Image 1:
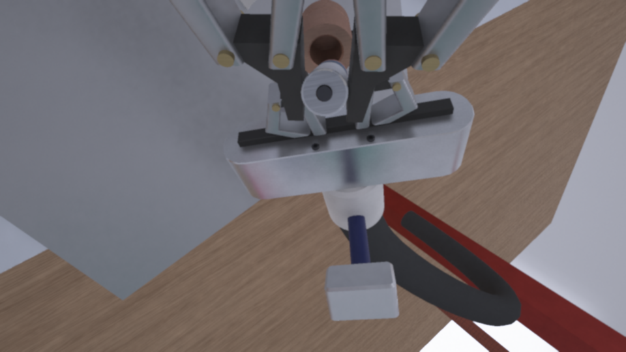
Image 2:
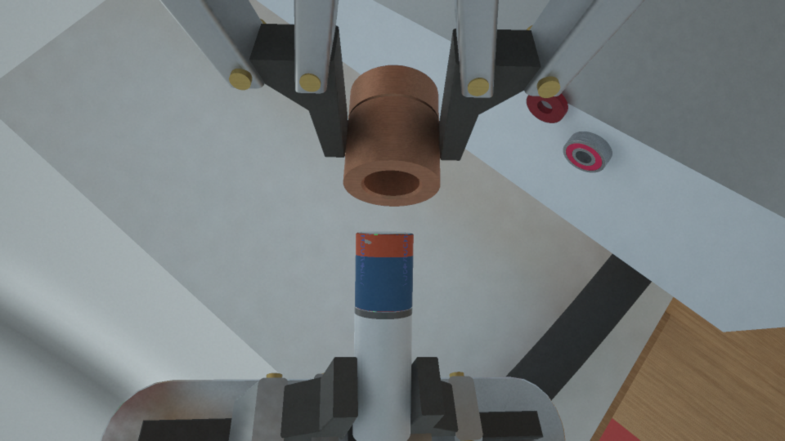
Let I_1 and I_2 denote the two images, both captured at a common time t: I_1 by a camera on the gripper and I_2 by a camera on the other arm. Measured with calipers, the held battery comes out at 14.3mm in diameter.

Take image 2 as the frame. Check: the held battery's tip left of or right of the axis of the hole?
left
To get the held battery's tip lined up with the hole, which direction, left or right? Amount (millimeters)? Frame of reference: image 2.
1.4 mm right
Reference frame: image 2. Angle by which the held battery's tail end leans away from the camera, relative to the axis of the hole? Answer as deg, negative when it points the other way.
24.0
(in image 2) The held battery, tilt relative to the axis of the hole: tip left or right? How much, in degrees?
0.9° left
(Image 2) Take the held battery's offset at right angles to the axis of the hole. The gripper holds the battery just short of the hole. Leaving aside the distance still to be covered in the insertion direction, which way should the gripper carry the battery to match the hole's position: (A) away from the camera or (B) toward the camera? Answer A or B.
A
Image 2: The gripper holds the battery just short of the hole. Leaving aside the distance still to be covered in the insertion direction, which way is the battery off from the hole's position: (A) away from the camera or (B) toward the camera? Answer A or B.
B
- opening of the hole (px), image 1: (325, 52)
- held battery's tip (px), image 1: (331, 76)
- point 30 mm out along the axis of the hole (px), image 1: (327, 86)
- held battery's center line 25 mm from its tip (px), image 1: (328, 83)
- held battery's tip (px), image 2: (384, 232)
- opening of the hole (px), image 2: (391, 185)
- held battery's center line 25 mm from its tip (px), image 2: (383, 333)
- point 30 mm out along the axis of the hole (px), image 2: (388, 295)
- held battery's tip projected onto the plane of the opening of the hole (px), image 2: (386, 178)
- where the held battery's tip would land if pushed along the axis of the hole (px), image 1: (330, 60)
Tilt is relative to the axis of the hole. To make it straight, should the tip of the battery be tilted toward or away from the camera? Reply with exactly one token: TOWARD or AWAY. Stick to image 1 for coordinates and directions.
TOWARD
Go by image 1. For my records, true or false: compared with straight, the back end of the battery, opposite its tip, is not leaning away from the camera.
True
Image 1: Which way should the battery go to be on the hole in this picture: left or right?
left
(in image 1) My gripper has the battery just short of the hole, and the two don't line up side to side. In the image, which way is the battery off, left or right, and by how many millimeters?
Right, 1.8 mm
